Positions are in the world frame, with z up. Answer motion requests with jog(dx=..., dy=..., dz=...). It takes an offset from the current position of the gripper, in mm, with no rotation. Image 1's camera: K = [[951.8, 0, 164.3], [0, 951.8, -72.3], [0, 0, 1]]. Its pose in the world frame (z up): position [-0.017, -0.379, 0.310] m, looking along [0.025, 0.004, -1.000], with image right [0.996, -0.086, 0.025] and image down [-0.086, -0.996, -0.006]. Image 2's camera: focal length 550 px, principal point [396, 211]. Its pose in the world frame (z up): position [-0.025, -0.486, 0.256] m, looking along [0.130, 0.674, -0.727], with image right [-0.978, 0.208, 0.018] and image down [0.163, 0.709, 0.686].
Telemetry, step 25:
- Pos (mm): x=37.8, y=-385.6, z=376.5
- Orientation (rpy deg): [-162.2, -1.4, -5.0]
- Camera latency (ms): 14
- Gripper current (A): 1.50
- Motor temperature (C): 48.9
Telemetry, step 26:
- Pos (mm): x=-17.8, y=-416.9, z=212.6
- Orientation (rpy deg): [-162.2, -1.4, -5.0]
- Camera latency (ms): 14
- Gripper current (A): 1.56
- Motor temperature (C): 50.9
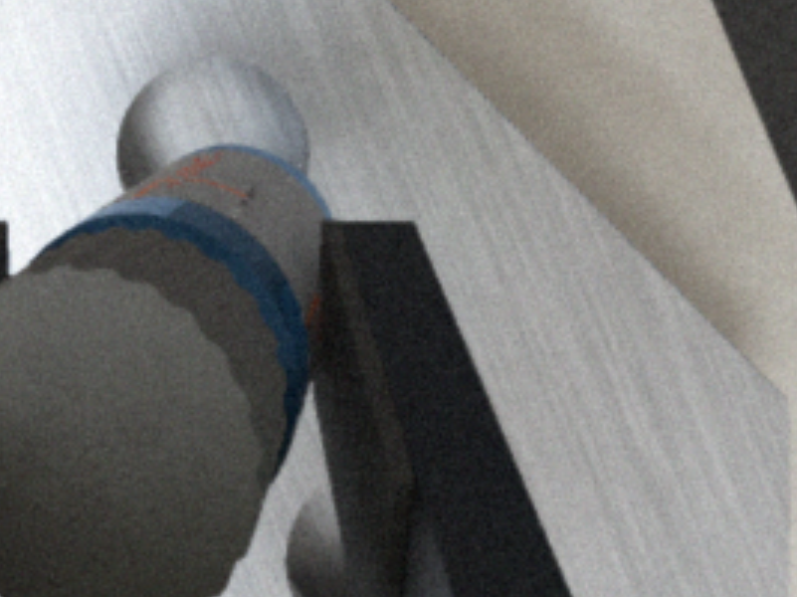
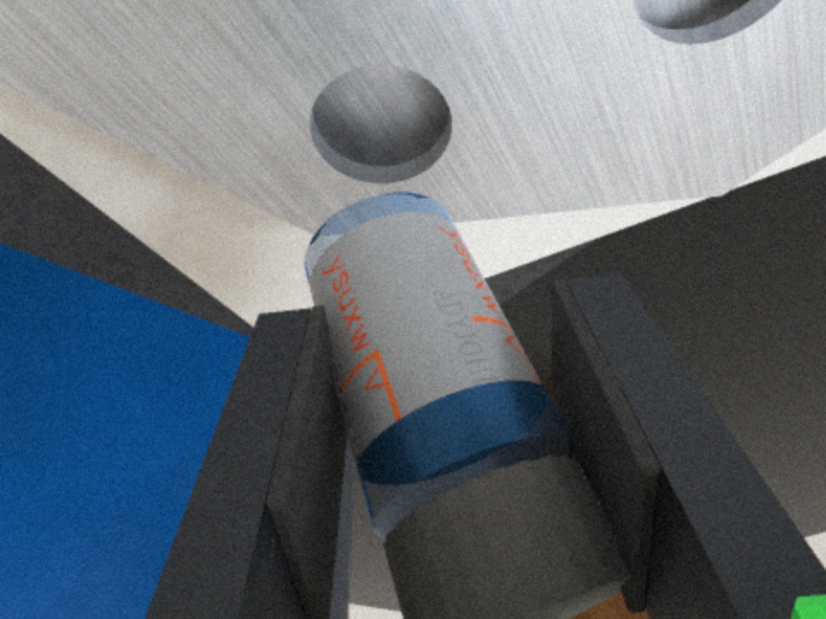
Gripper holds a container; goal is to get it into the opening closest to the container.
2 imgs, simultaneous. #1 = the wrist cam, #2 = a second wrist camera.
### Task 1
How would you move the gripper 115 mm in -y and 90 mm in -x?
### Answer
jog(dx=-90.0, dy=-115.0, dz=0.0)

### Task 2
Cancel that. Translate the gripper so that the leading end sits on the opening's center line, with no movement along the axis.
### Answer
jog(dx=0.1, dy=3.0, dz=0.0)

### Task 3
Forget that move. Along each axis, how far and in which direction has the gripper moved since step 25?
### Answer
x=-55.6, y=-31.3, z=-163.9

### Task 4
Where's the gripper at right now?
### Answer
x=-17.8, y=-416.9, z=212.6
